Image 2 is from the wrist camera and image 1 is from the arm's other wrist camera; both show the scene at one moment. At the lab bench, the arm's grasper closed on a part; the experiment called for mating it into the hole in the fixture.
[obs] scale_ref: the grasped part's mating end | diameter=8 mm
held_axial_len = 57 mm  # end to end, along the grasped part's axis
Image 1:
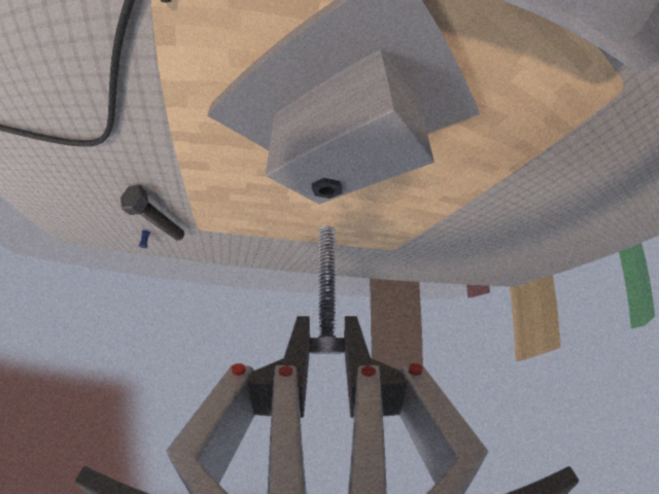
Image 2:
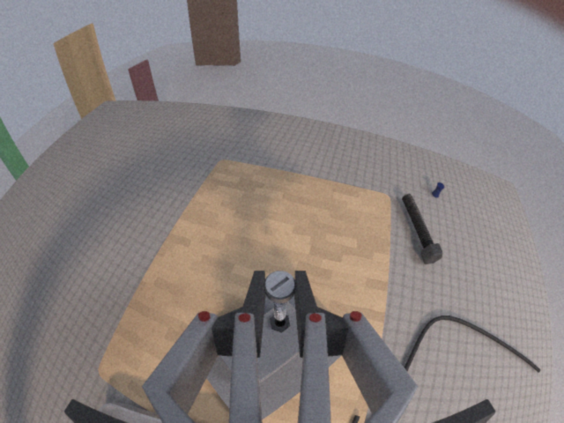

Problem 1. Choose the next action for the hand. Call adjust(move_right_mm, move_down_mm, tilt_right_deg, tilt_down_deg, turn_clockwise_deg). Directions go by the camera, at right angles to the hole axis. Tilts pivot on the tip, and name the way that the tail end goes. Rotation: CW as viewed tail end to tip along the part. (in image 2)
adjust(0.1, 0.0, 0, 0, 0)
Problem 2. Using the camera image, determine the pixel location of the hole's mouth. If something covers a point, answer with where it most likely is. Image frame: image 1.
(327, 191)
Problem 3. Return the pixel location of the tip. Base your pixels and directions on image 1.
(327, 229)
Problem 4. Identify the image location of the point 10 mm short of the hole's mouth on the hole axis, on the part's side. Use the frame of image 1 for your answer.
(326, 208)
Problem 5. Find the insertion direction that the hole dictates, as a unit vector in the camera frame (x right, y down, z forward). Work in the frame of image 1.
[0.00, -0.94, 0.33]
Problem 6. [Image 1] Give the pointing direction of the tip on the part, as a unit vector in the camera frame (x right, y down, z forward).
[0.00, -0.94, 0.33]
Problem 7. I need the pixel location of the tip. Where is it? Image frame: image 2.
(279, 315)
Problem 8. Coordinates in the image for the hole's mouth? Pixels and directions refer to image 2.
(279, 321)
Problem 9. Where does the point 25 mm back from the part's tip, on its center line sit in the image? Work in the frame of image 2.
(279, 304)
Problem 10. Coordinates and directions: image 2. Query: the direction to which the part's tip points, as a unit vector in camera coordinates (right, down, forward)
[0.00, 0.64, 0.77]
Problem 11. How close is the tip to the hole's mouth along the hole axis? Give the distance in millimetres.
20.5 mm
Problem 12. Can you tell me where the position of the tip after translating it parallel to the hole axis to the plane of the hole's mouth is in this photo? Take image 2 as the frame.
(279, 321)
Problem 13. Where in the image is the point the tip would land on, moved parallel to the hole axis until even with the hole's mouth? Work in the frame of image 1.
(327, 191)
